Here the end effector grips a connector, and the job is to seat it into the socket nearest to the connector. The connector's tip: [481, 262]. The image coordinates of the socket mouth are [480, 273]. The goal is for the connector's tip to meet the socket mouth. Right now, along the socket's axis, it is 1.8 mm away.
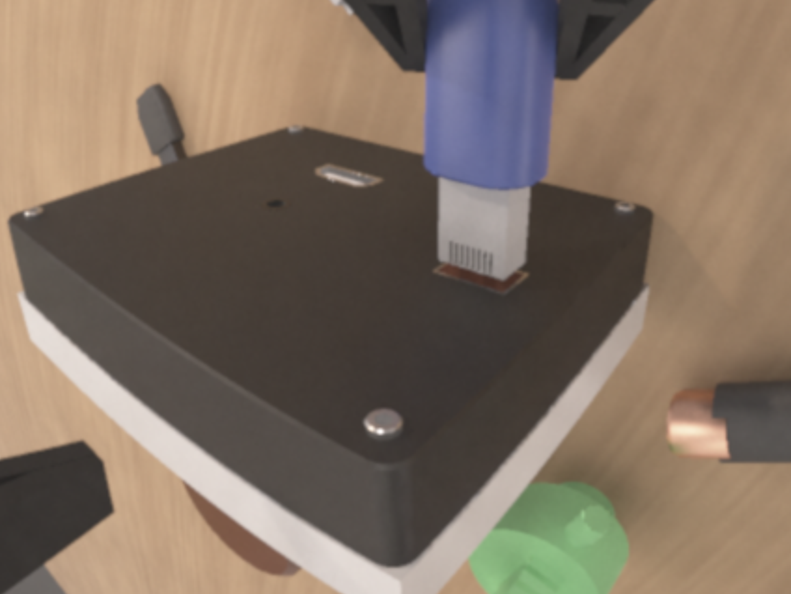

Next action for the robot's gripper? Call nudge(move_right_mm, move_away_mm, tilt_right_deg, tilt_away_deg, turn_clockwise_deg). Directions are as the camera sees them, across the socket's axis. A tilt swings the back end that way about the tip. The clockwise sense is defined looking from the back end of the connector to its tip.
nudge(0.0, 0.0, 0, 0, 0)
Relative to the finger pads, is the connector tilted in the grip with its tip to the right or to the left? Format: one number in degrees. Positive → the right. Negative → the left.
0
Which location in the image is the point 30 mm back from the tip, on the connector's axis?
[489, 69]
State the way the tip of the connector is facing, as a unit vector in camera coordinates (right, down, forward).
[-0.04, 0.95, 0.30]
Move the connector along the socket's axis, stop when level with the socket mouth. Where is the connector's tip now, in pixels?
[480, 273]
